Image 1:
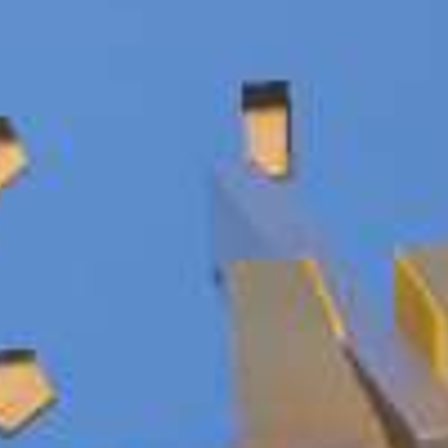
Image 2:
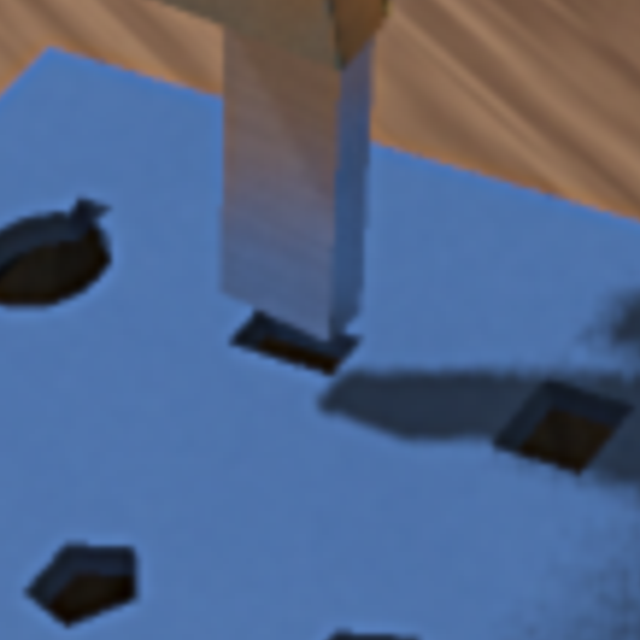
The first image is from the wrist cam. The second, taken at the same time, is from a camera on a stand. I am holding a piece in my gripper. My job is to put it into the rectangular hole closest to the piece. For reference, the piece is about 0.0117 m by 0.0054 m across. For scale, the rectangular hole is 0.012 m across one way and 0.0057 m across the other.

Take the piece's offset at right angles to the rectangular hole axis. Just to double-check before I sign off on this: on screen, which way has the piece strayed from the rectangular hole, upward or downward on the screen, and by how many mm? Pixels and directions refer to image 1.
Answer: Downward, 7.0 mm

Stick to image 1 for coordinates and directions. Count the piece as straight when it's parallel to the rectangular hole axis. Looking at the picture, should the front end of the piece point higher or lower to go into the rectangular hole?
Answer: lower

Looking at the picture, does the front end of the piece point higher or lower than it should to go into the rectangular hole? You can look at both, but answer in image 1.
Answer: higher

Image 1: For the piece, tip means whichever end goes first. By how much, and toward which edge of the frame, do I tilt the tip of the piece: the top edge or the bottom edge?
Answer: 9° toward the bottom edge

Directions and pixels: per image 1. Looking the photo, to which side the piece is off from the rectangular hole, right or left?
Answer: Left

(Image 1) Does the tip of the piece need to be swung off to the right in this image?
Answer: Yes.

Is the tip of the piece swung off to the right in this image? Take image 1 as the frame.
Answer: No.

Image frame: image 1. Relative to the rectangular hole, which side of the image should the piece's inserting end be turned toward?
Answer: Right
